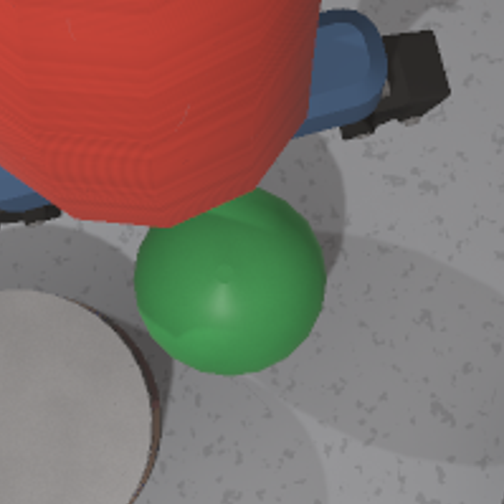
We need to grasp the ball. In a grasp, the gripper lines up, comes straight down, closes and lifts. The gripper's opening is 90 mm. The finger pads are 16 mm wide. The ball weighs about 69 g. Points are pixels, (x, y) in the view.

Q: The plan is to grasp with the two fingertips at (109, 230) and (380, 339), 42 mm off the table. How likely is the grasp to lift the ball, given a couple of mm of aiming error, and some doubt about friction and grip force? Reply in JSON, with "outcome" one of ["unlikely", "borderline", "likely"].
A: {"outcome": "borderline"}
